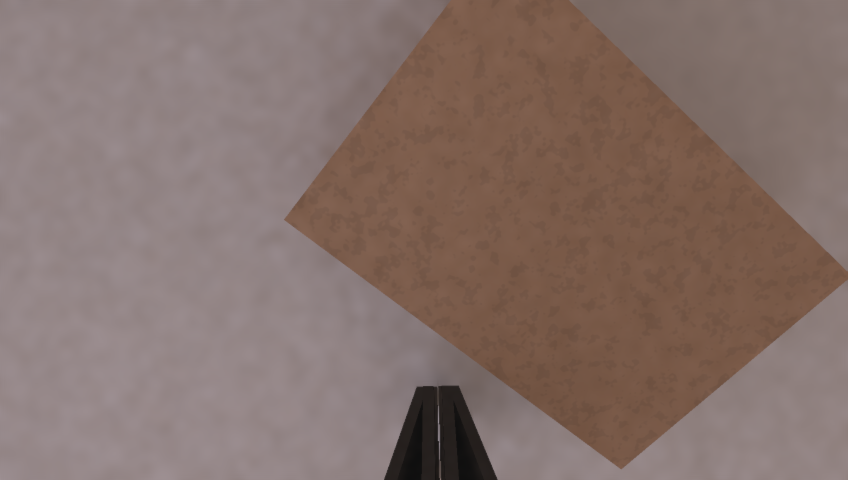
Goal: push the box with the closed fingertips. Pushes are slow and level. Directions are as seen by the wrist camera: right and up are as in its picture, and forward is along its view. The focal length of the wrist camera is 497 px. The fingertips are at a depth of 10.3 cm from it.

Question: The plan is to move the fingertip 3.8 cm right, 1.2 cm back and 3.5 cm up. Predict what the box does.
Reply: It slides, and turns counterclockwise by about 45° (seen from above).

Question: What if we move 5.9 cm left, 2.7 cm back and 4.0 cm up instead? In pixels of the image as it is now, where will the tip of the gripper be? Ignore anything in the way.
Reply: (58, 217)
